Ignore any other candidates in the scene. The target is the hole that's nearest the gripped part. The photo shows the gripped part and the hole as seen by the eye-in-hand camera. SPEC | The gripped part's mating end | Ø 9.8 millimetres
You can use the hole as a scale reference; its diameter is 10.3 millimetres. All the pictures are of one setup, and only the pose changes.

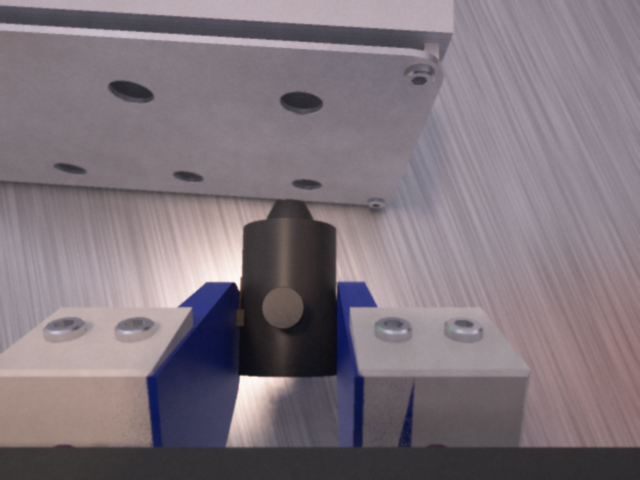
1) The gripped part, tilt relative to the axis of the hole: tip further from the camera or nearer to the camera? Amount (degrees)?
2 degrees nearer
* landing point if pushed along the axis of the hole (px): (300,90)
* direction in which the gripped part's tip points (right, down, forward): [0.00, -0.98, 0.21]

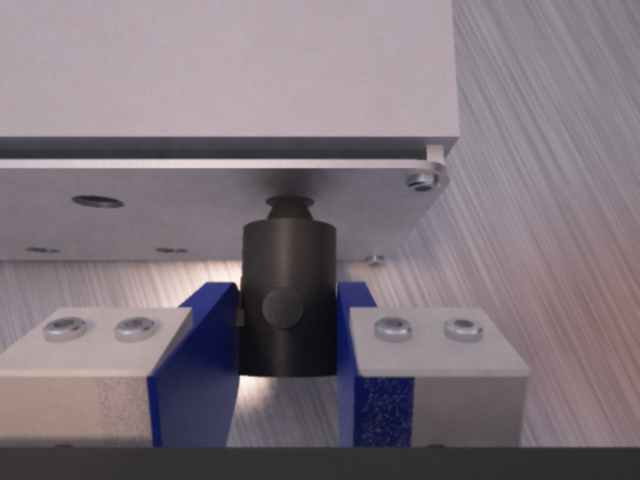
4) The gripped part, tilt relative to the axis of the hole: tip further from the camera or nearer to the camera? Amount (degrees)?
0 degrees
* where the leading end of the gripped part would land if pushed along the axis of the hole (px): (290,202)
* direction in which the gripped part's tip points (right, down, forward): [0.00, -0.98, 0.21]

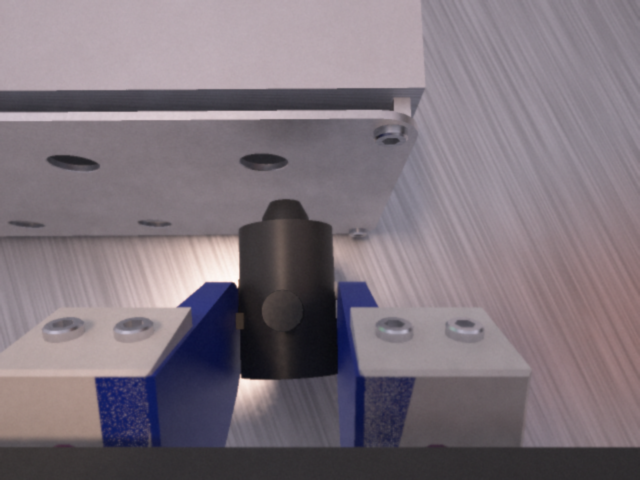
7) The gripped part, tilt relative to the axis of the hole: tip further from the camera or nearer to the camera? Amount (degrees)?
1 degree nearer
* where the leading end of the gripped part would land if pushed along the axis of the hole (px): (285,162)
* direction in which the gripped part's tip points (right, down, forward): [-0.04, -0.98, 0.18]

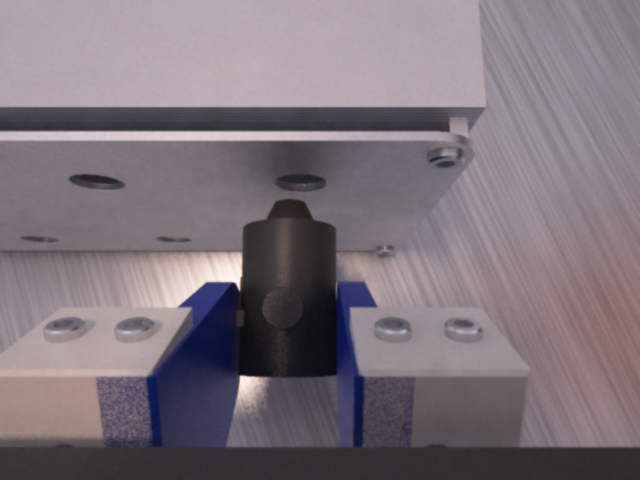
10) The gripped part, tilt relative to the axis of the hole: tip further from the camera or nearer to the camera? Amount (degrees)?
0 degrees
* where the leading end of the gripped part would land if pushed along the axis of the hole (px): (290,193)
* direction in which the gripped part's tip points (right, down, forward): [0.00, -0.98, 0.21]

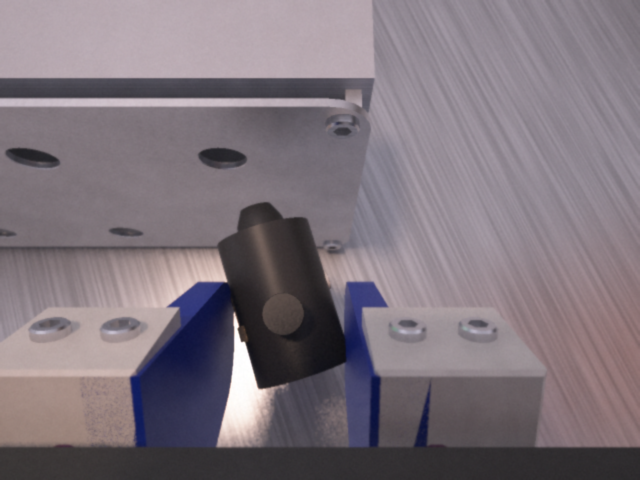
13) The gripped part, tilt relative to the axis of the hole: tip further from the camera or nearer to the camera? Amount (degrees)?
4 degrees nearer
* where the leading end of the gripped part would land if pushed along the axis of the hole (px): (257,159)
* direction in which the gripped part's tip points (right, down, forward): [-0.30, -0.94, 0.15]
